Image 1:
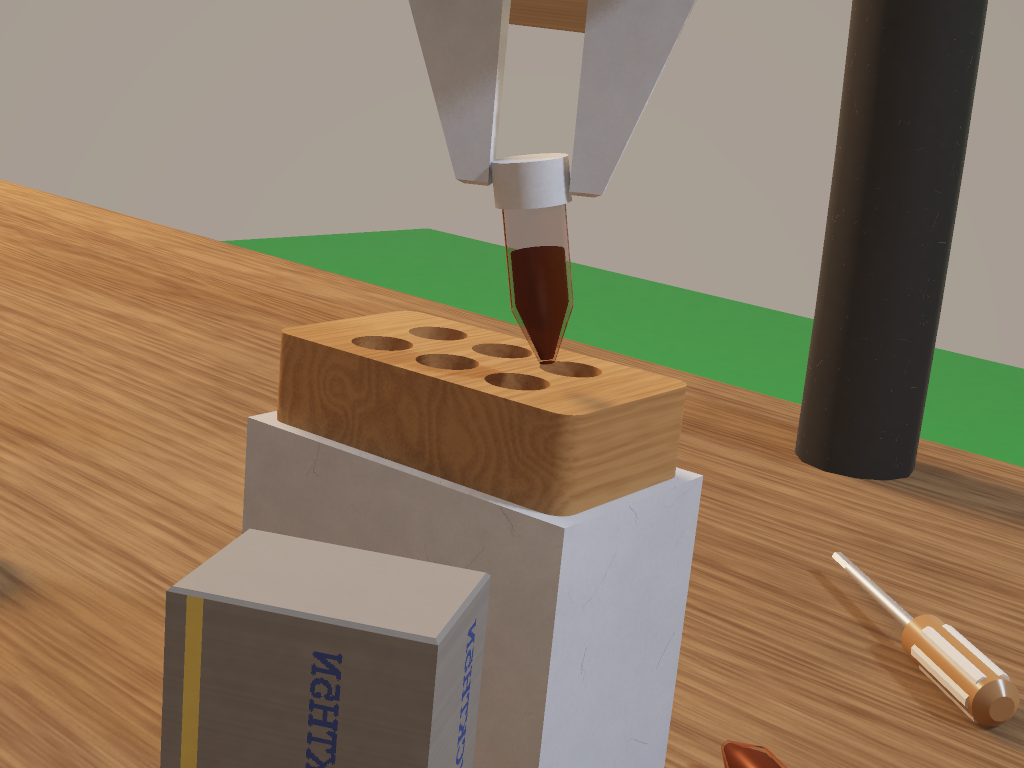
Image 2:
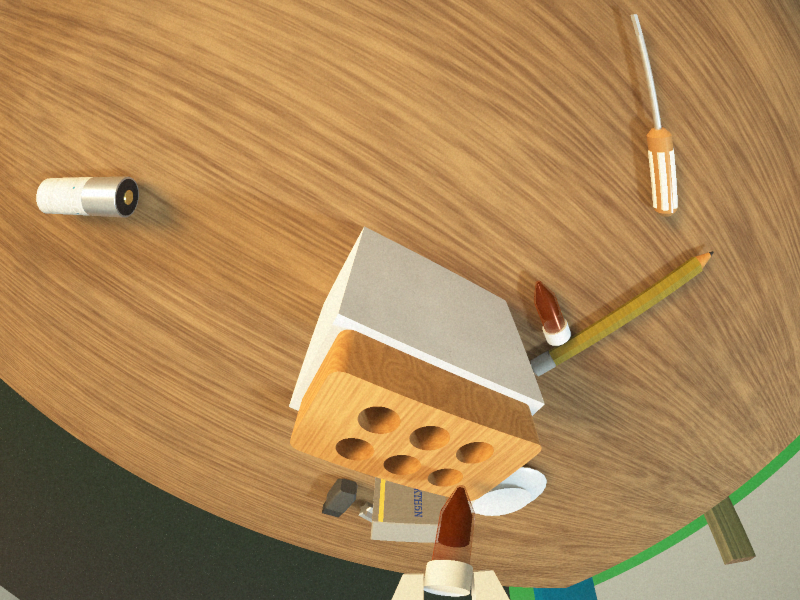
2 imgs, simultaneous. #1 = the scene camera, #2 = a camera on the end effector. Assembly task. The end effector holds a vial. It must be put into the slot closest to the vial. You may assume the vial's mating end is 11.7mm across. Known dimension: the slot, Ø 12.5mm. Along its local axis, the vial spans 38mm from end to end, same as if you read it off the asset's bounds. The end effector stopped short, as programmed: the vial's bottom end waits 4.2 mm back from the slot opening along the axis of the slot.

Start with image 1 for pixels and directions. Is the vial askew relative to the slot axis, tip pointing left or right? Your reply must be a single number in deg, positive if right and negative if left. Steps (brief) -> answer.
Tip at [547, 362]
30 mm back along its center line: [533, 202]
If it were straight, that would be at [563, 202]
The difference has a component of 30.0 px left
At about 5.51 px/mm, that's 30.0 / 5.51 = 5.4 mm
Its tail end leans asin(5.4 / 30) = 10° that way, so its tip points right
Answer: +10

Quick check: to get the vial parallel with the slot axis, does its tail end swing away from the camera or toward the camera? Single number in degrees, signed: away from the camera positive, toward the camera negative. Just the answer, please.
0

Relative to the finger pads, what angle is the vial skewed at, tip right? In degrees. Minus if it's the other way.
+10
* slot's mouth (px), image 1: [517, 381]
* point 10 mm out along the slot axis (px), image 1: [522, 329]
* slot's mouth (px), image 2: [445, 477]
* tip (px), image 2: [461, 486]
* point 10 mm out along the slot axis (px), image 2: [446, 502]
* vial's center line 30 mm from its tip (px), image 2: [449, 567]
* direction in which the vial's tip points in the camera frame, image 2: [0.20, -0.53, 0.82]
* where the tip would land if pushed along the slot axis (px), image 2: [460, 476]
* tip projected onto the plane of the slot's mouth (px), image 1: [544, 384]
